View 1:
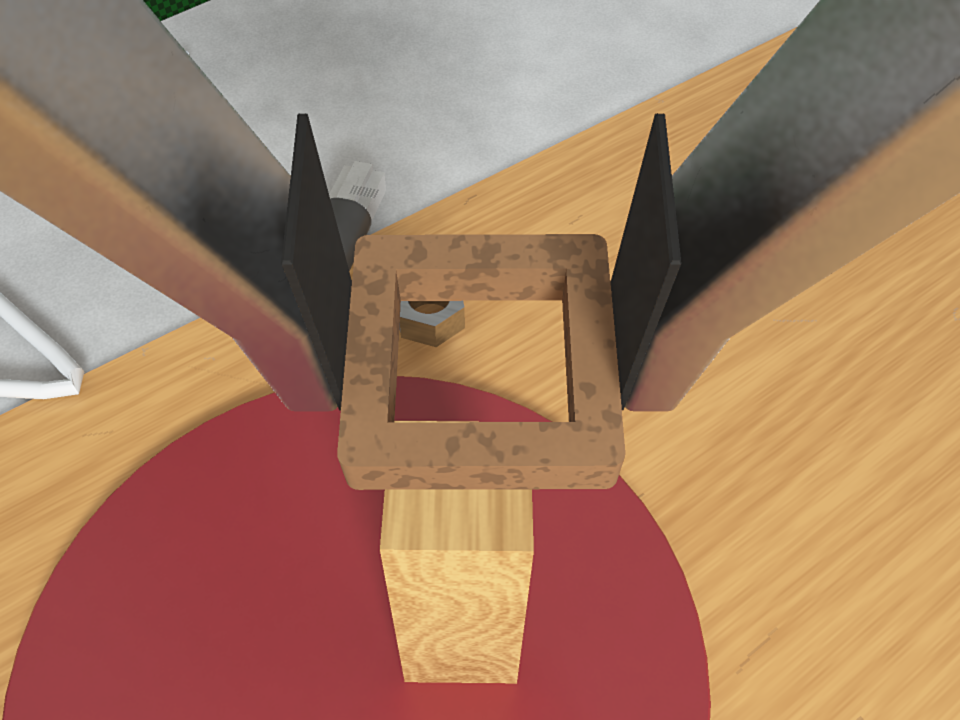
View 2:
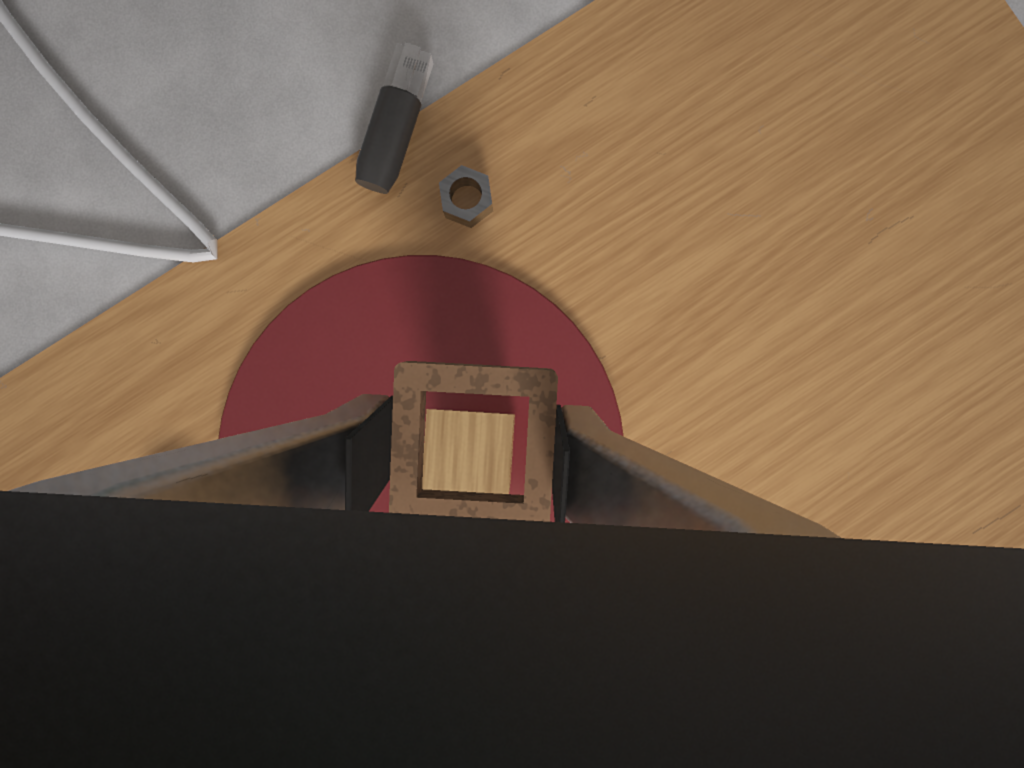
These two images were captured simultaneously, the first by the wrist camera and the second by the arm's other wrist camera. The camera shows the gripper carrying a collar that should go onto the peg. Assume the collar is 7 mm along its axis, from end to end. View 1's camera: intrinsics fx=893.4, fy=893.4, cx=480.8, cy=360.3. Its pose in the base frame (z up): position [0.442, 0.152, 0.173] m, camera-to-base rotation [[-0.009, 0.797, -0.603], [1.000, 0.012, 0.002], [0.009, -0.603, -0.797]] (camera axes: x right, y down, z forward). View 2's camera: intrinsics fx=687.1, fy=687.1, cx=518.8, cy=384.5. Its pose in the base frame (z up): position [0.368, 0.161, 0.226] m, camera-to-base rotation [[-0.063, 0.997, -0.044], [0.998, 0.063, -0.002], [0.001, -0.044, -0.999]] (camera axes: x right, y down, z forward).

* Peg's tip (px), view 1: [458, 482]
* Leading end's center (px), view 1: [481, 371]
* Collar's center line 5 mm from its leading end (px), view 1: [481, 351]
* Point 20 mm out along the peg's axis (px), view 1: [456, 404]
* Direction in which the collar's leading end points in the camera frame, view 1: [0.01, 0.50, 0.87]
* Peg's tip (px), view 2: [467, 455]
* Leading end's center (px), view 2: [475, 441]
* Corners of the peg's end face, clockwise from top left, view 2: [426, 409], [513, 414], [508, 502], [420, 496]
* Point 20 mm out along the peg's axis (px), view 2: [460, 461]
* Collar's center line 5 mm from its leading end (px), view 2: [473, 445]
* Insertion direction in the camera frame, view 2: [0.00, 0.04, 1.00]
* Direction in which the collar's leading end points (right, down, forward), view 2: [0.02, -0.08, 1.00]
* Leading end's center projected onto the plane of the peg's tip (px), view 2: [481, 438]
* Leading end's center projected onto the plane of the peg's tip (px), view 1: [480, 456]

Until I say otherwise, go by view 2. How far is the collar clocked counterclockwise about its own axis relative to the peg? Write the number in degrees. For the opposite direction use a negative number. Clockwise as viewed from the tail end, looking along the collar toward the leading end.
0.5

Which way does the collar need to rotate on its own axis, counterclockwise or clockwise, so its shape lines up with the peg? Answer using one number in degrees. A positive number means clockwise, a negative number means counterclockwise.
0.5

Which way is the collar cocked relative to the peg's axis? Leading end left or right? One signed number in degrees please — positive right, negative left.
1.2

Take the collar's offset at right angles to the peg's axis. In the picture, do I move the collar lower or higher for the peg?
Move it lower in the picture.

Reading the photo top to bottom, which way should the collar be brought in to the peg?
Toward the bottom

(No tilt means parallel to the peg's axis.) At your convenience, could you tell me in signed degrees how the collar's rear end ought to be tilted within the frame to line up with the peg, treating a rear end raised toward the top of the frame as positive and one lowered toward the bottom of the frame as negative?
+7.2°
